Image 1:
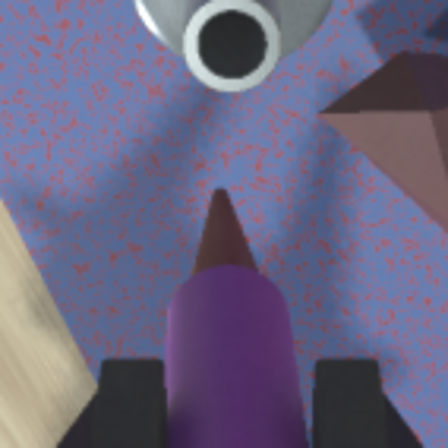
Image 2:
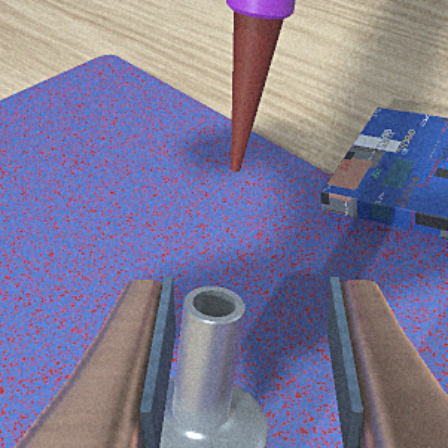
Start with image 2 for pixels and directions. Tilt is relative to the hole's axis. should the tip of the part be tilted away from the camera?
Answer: yes
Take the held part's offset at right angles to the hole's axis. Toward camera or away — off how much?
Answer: 6.5 mm toward the camera.
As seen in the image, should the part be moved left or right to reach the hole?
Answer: Left
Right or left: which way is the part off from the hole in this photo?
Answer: It's off to the right.
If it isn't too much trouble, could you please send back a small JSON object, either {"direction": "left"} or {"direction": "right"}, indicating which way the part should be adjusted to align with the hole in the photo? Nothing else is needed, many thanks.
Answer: {"direction": "left"}
